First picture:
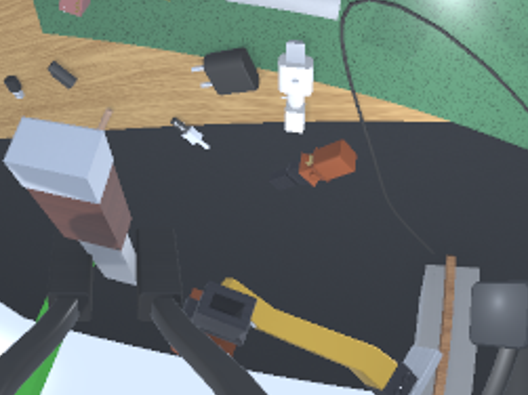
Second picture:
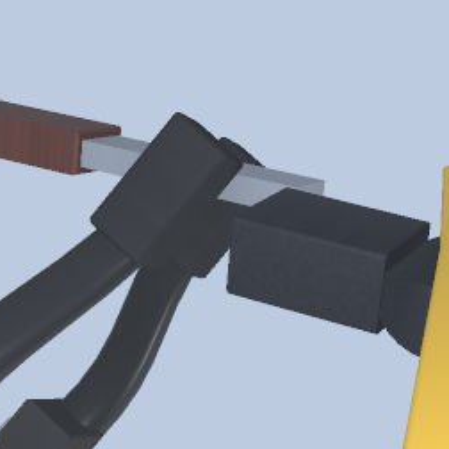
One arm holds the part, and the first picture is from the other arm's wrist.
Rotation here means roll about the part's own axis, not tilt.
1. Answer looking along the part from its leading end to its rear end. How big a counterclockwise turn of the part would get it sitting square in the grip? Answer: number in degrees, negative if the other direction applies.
-17
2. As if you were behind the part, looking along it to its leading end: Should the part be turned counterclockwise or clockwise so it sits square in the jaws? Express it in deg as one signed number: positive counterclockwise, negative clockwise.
17
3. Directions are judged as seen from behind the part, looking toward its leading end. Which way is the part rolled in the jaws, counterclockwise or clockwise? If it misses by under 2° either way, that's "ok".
Clockwise
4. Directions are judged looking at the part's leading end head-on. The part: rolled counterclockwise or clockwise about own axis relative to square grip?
Counterclockwise
